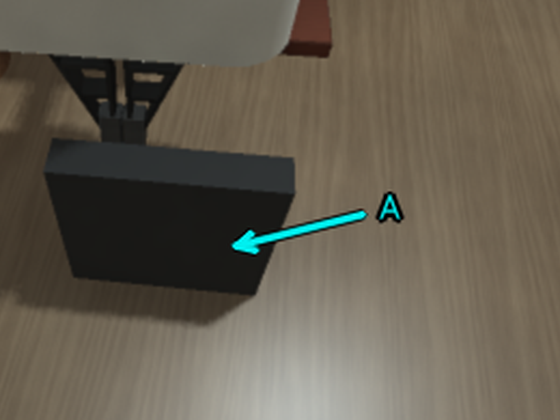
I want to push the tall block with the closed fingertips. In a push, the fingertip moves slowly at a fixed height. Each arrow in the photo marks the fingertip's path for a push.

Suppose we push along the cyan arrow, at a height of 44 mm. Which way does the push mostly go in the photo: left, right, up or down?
left

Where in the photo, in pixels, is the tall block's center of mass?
[166, 227]

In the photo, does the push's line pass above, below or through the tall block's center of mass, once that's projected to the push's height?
Below it

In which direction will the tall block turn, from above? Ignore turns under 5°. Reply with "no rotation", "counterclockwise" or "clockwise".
clockwise
